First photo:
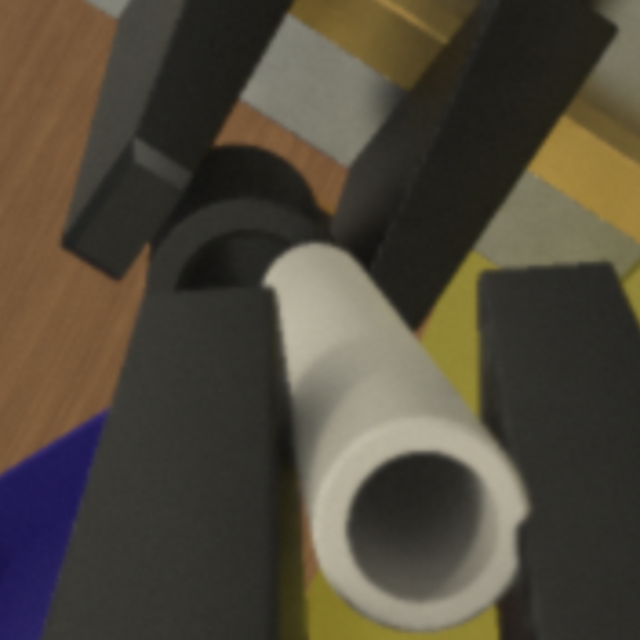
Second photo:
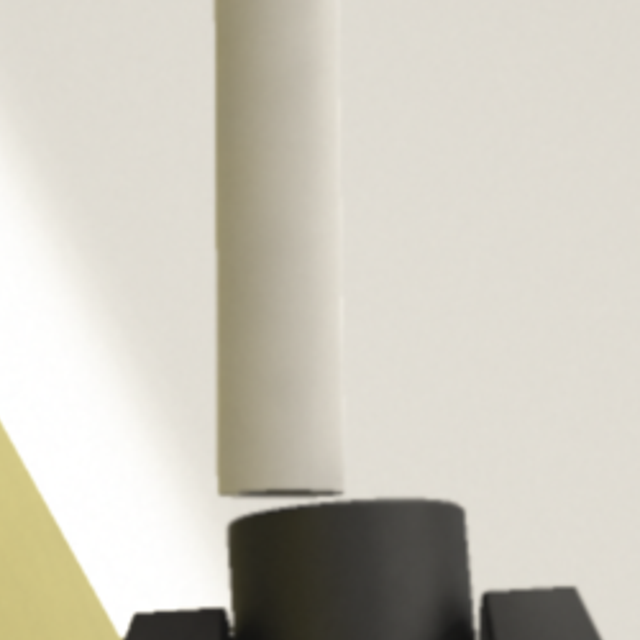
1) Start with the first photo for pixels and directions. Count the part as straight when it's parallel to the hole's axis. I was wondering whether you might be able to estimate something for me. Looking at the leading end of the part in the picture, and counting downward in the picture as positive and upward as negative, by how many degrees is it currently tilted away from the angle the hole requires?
+5°
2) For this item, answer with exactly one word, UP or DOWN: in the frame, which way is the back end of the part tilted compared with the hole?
UP
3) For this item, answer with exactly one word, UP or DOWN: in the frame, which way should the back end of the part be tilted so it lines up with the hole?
DOWN
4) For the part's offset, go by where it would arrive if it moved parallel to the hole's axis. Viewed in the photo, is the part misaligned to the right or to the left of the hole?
Right
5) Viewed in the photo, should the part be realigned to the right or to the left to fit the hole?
Left
